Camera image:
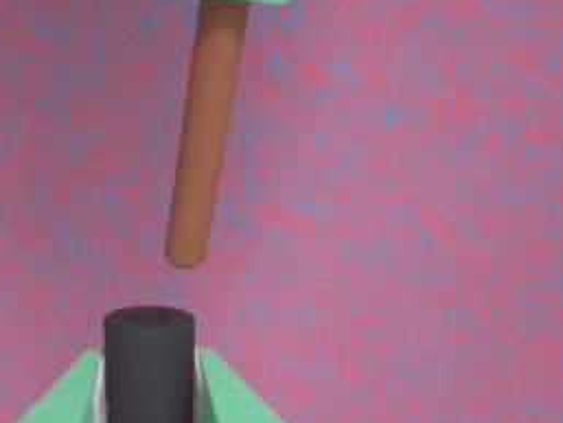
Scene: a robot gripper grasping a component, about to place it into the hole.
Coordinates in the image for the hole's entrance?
(149, 316)
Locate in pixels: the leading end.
(183, 262)
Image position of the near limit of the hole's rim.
(148, 322)
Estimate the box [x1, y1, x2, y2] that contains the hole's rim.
[128, 311, 170, 322]
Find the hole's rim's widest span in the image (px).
42 px
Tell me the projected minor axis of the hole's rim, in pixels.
11 px
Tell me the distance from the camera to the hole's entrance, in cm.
12.7 cm
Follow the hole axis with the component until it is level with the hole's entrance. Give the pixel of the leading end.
(183, 319)
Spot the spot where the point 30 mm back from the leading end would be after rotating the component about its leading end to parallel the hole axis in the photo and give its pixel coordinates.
(186, 63)
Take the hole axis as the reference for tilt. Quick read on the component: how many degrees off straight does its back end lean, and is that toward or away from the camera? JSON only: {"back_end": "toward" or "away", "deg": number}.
{"back_end": "toward", "deg": 12}
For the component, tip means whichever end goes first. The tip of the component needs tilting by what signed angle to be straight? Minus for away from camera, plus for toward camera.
+12°
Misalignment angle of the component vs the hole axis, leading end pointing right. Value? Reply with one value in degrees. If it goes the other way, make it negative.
-7
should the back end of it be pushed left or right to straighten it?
left
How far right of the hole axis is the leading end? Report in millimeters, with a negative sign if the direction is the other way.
6
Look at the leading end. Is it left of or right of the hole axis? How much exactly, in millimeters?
right, 6 mm
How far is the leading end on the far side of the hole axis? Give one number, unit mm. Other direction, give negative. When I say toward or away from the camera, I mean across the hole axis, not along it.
-2
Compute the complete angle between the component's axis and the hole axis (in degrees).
14°
